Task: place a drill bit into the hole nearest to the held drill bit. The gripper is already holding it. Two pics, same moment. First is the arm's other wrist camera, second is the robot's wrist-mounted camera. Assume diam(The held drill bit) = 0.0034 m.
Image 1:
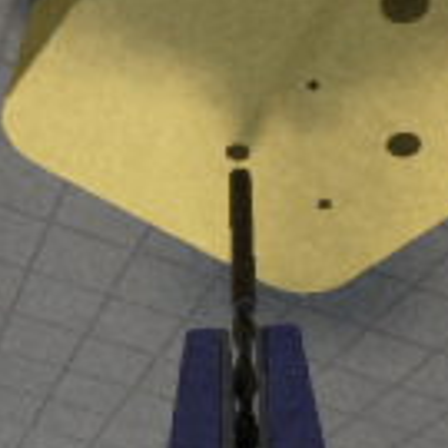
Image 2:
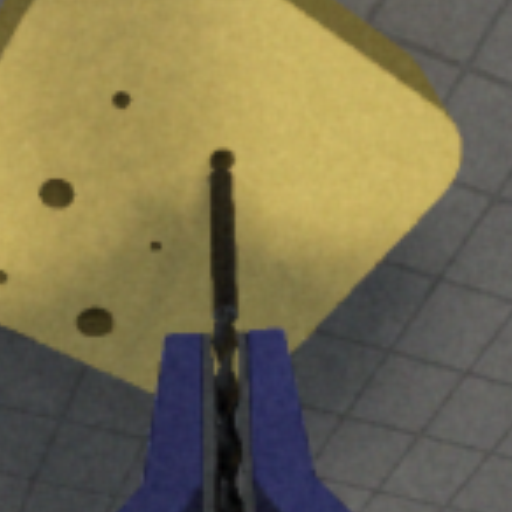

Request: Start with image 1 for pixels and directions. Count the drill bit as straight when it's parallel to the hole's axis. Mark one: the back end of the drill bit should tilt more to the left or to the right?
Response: left

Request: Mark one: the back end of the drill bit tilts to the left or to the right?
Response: right

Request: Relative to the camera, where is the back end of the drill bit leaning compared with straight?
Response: Toward the camera

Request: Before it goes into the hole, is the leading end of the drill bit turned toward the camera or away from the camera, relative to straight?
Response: away
